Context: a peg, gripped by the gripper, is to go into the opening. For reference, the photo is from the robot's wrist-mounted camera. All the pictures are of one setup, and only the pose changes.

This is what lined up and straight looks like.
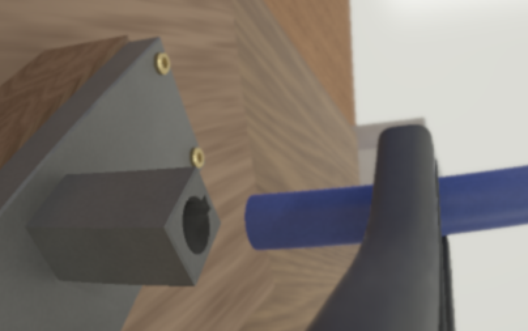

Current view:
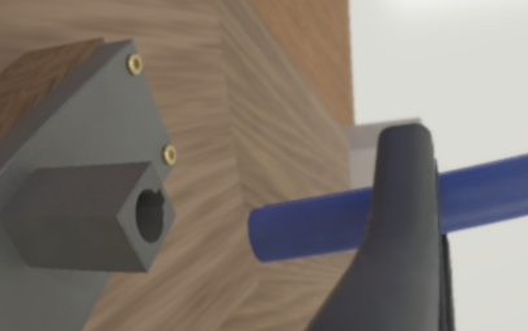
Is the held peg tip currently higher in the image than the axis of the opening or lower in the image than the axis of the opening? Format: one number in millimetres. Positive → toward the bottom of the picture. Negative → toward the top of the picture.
4.0
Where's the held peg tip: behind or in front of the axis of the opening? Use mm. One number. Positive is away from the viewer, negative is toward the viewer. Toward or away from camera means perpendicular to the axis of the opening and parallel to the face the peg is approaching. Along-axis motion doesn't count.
-2.0
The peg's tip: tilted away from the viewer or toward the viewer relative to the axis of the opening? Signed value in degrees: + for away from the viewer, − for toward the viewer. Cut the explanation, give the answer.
1.9
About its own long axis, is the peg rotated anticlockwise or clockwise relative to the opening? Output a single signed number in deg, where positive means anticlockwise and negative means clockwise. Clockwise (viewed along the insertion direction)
3.8
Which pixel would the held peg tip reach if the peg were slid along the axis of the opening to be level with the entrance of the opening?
[146, 238]

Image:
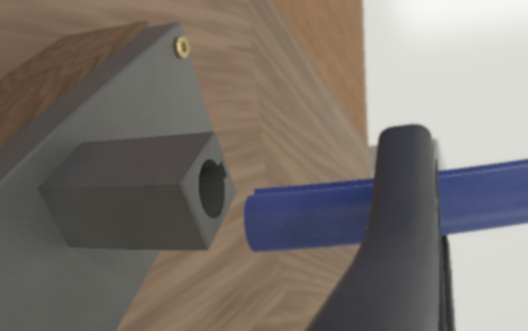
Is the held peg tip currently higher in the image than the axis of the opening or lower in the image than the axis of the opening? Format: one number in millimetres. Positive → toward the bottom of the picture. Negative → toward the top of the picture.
5.9
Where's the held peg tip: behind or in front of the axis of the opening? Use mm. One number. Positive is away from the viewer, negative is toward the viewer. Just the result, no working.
-1.9
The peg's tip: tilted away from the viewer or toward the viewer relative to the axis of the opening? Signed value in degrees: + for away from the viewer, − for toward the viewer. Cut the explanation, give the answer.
-5.3
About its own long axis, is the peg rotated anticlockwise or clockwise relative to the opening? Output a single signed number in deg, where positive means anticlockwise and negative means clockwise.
18.9
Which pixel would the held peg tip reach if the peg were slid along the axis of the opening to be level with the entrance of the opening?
[210, 225]

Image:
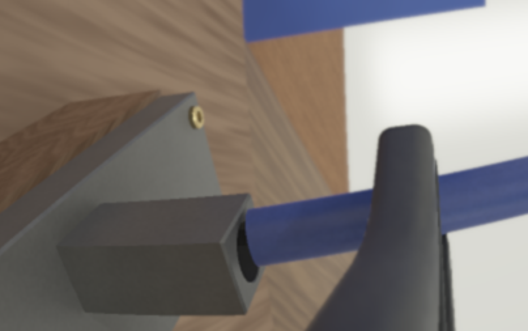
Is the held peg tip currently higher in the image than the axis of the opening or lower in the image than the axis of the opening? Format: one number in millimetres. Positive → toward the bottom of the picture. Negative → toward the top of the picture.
-2.1
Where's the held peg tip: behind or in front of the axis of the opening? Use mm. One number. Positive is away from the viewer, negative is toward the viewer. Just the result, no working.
-1.4
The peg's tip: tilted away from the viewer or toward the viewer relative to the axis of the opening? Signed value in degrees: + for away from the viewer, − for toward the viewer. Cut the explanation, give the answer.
-6.4
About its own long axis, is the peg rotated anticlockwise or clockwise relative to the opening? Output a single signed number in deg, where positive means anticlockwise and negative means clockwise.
11.4
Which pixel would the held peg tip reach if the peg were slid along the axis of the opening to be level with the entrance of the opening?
[244, 238]

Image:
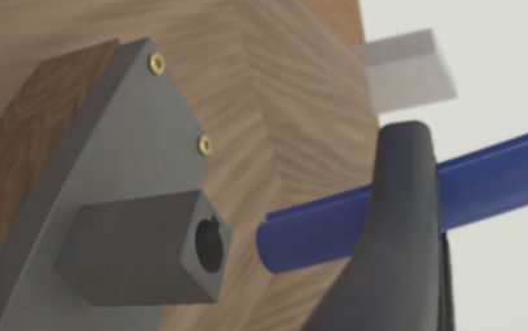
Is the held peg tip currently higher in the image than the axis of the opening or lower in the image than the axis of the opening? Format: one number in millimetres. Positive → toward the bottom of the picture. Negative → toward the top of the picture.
1.5
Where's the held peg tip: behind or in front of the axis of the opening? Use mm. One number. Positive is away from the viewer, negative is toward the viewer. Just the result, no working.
-1.3
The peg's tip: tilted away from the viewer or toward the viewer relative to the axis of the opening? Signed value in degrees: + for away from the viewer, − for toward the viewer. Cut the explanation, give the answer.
5.6
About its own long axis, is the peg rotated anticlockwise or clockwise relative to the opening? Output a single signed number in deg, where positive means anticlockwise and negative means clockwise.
16.2
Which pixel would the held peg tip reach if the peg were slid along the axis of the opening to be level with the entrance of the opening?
[207, 255]

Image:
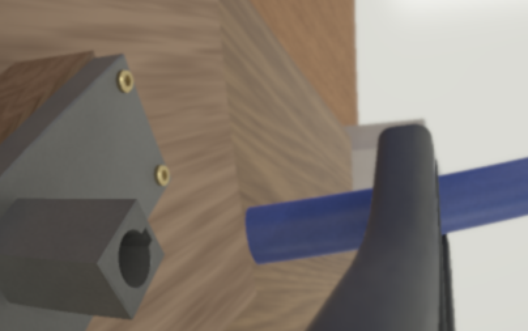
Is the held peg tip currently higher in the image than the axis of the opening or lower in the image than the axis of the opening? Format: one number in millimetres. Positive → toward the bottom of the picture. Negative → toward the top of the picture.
-3.8
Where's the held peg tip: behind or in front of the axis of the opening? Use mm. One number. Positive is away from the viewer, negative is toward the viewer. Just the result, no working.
1.0
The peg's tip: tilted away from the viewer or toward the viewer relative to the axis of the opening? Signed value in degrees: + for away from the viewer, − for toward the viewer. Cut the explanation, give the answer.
-7.1
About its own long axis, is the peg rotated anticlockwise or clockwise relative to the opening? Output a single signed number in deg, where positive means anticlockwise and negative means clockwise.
-15.2
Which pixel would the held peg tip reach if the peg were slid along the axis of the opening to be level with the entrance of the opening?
[138, 236]

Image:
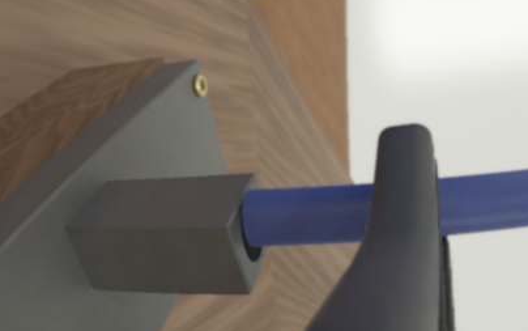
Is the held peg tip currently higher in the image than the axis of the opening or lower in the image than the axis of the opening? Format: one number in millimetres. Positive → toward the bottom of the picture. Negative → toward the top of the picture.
-2.2
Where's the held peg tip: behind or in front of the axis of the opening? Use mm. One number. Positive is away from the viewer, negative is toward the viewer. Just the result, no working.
-2.3
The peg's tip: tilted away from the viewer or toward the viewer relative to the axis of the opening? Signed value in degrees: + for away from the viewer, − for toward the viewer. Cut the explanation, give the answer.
-4.0
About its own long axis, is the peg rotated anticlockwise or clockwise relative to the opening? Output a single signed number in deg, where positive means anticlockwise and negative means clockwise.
0.1
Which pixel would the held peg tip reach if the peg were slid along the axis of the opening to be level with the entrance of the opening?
[247, 218]
